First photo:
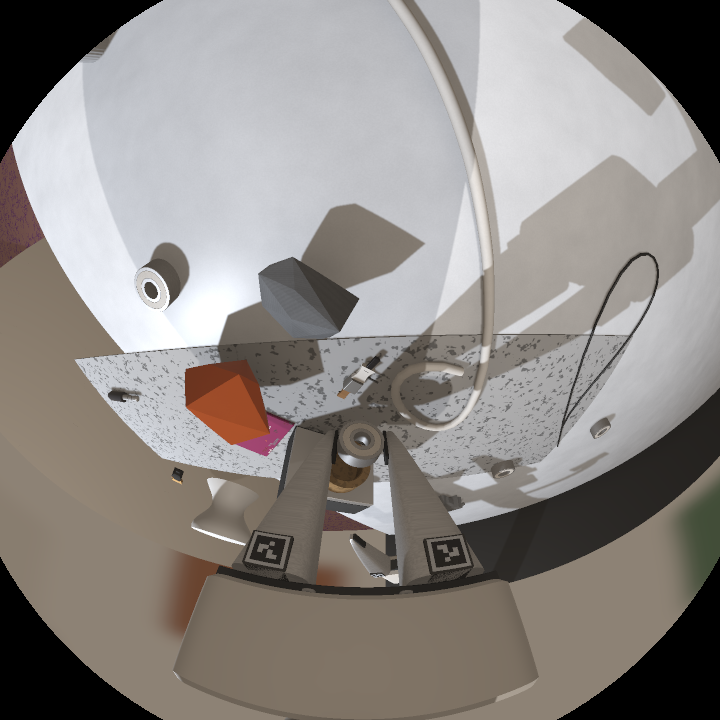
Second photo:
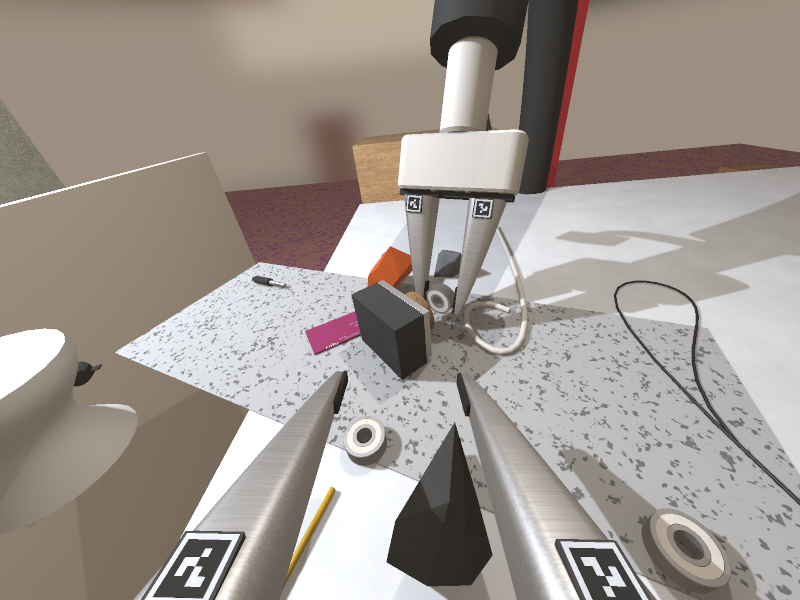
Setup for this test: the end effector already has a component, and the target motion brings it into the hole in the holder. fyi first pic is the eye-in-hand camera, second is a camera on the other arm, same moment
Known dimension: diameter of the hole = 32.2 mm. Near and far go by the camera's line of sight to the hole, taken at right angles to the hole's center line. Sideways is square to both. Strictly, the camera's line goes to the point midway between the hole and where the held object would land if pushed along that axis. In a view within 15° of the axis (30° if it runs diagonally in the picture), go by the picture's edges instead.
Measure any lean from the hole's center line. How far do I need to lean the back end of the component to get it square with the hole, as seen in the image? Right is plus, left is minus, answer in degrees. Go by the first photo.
11°
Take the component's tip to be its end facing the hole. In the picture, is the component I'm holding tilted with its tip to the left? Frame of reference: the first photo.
No
